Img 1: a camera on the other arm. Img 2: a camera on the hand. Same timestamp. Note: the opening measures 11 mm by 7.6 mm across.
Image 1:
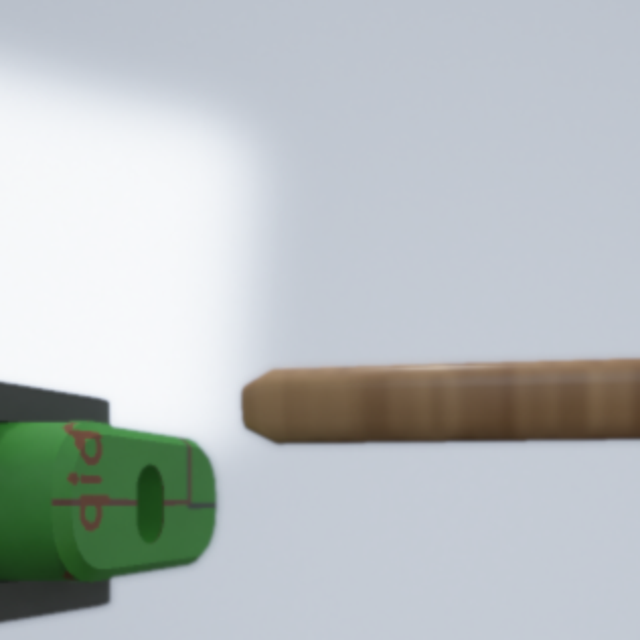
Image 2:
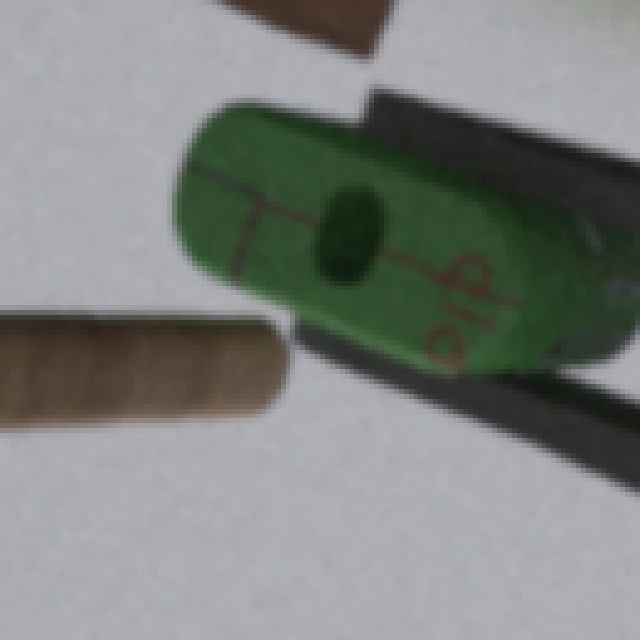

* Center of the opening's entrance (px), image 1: (150, 504)
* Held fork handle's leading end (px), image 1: (246, 407)
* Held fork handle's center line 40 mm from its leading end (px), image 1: (557, 401)
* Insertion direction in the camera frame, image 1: [-0.99, 0.00, 0.17]
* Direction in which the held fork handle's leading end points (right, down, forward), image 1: [-0.99, 0.00, 0.17]
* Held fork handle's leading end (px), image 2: (272, 365)
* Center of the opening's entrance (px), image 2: (349, 235)
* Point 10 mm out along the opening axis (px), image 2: (302, 230)
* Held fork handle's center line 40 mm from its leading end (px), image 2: (17, 371)
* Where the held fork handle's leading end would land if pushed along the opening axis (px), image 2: (351, 364)
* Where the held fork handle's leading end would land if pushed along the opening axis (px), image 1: (132, 409)
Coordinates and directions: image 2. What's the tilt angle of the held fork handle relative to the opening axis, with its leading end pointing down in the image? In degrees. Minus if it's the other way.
-0.1
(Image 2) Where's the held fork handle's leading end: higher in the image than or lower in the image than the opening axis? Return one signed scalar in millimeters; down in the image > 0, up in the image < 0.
13
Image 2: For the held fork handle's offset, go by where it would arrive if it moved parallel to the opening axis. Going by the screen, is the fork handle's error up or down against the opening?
The error is down on the screen.
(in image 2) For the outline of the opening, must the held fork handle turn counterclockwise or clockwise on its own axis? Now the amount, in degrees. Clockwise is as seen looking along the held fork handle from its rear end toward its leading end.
Clockwise, 7.8 degrees
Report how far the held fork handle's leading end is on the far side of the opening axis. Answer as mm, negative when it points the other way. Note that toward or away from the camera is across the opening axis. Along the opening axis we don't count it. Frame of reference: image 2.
-1
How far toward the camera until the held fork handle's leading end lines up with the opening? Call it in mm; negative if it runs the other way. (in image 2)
-1
